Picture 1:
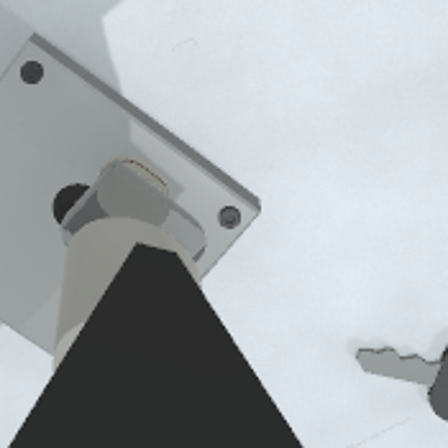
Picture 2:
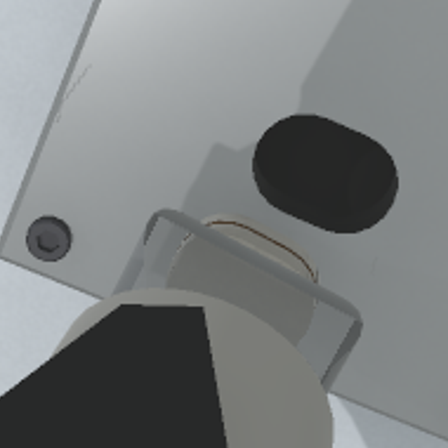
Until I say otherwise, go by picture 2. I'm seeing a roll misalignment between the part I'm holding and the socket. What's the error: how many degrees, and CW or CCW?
3° CW
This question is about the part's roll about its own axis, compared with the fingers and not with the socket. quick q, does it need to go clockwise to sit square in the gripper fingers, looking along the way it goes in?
no
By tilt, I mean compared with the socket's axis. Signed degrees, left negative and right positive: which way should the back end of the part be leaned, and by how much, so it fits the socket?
+5°
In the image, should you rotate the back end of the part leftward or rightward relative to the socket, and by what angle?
Rightward, 5°
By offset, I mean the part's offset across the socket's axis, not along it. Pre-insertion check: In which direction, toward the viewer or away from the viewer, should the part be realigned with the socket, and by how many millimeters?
Toward the viewer, 11.8 mm
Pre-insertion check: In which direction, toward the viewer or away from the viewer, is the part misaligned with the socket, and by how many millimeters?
Away from the viewer, 11.8 mm
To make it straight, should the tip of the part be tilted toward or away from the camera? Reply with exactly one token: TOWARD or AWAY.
TOWARD
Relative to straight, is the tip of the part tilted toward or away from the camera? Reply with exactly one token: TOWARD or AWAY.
AWAY
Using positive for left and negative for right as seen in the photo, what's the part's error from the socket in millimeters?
+8.7 mm
